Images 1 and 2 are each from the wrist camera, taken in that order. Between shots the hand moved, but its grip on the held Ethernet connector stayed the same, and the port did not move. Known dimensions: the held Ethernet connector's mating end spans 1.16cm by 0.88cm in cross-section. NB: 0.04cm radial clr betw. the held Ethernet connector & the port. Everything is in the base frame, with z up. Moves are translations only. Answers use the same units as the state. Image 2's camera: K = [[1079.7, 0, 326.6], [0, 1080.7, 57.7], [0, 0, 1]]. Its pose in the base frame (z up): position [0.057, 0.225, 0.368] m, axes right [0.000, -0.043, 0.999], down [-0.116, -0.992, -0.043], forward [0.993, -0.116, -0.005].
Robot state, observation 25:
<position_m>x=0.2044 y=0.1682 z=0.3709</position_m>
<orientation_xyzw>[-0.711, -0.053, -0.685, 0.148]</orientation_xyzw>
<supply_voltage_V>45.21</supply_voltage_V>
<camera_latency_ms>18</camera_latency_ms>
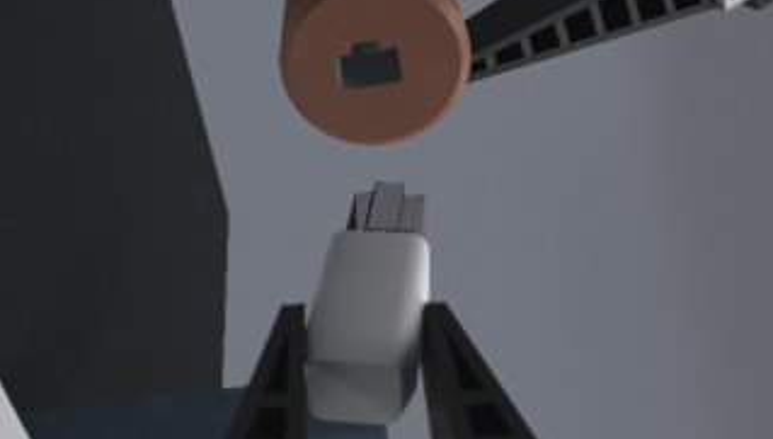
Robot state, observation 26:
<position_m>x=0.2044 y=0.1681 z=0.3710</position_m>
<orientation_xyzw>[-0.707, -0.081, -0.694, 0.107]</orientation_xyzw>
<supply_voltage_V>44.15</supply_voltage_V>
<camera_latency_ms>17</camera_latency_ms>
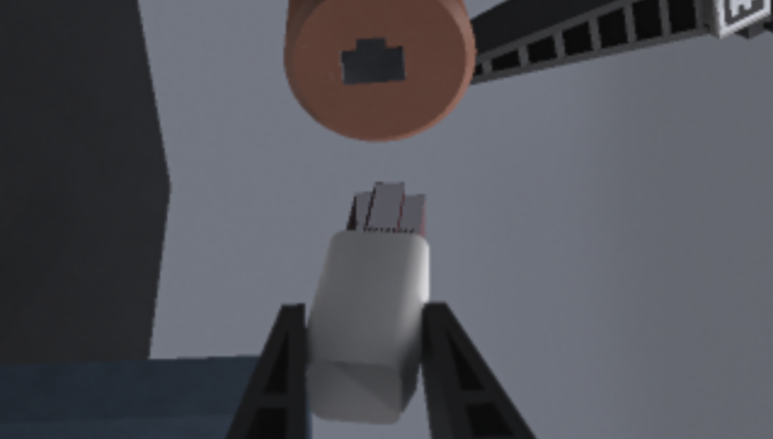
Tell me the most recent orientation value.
[-0.707, -0.081, -0.694, 0.107]
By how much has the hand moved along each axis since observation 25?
x=0.0000 y=-0.0001 z=0.0001
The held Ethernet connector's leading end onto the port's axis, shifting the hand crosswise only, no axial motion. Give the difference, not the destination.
x=-0.0028 y=0.0086 z=-0.0014
